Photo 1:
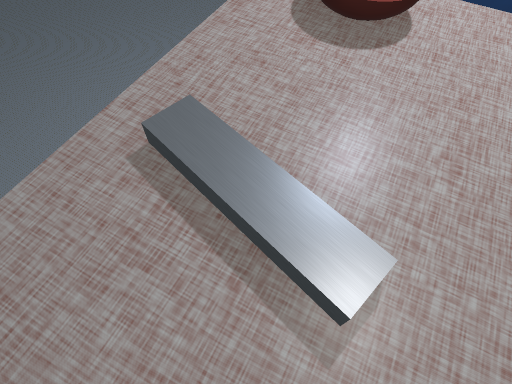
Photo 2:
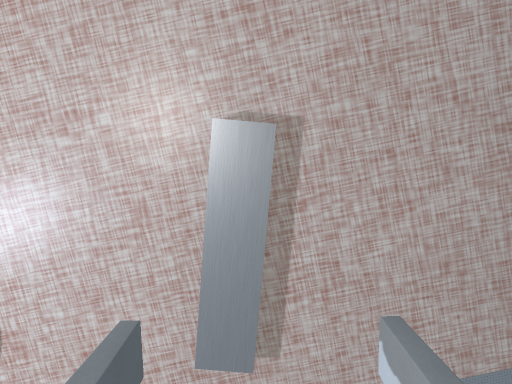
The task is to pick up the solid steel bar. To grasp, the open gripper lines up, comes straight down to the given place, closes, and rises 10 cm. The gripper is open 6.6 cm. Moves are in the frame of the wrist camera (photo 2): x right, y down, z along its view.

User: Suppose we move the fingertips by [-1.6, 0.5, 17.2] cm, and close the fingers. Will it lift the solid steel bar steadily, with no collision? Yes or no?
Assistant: Yes

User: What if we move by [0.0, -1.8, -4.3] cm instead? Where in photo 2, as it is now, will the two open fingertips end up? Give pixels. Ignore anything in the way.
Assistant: [53, 355] and [475, 349]

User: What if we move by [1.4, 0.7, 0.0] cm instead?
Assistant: [191, 373] and [428, 369]
